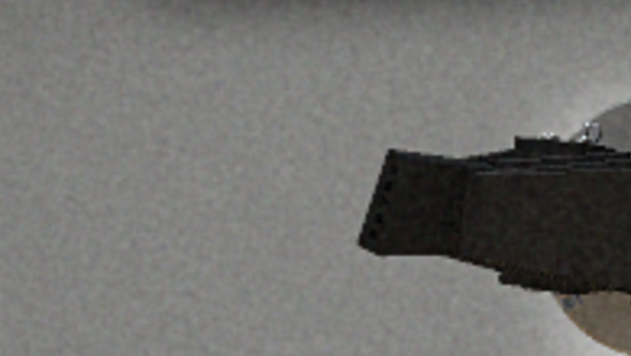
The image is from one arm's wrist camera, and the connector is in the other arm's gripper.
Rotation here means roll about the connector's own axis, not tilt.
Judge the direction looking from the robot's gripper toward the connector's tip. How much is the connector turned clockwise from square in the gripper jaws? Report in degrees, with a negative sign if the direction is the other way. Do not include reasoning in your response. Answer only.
-15
